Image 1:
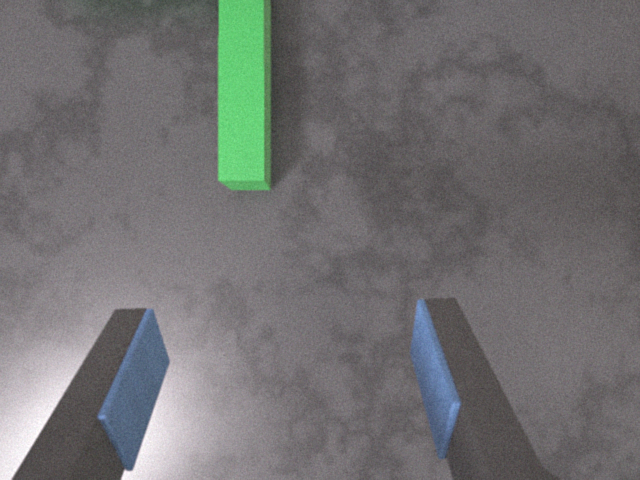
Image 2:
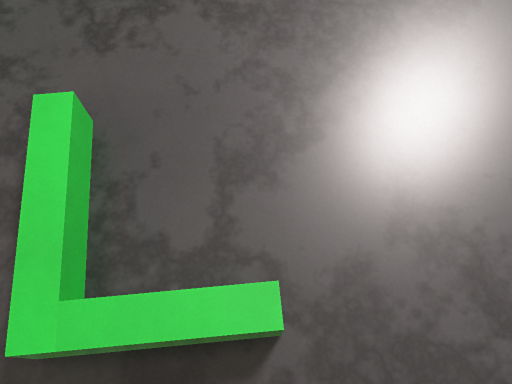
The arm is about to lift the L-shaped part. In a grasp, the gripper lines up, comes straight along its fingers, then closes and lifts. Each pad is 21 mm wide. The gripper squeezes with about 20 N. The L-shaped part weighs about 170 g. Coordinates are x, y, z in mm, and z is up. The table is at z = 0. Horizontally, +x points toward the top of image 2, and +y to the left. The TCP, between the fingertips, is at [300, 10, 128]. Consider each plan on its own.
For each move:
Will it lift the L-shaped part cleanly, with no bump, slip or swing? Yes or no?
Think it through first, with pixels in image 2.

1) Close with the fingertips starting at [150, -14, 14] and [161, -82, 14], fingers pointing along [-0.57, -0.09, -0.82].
Open fingertips: [19, 263] and [148, 242]
Their height above the table: 14 mm
Way in: clear.
The fingers overlap it by 30 mm from their tips.
Width at the pads: 24 mm
Once gripped, the pads press on it head-on.
Weight: about 170 g
Center of mass: [104, 259]
The pads can hold that.
Answer: Yes

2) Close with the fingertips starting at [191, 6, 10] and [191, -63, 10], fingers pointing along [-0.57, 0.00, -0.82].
Open fingertips: [3, 196] and [122, 194]
Their height above the table: 10 mm
Way in: clear.
The fingers overlap it by 36 mm from their tips.
Width at the pads: 25 mm
Once gripped, the pads press on it head-on.
Weight: about 170 g
Center of mass: [104, 259]
The pads can hold that.
Answer: Yes

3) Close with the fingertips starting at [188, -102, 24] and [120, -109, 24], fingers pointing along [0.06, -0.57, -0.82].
Open fingertips: [185, 189] and [190, 320]
Their height above the table: 24 mm
Way in: a finger hits the L-shaped part at [148, 342].
Answer: No

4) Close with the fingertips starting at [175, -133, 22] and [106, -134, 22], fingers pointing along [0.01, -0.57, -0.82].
Open fingertips: [242, 214] and [243, 350]
Their height above the table: 22 mm
Way in: clear.
The fingers overlap it by 20 mm from their tips.
Width at the pads: 27 mm
Once gripped, the pads press on it head-on.
Weight: about 170 g
Center of mass: [104, 259]
The pads can hold that.
Answer: Yes
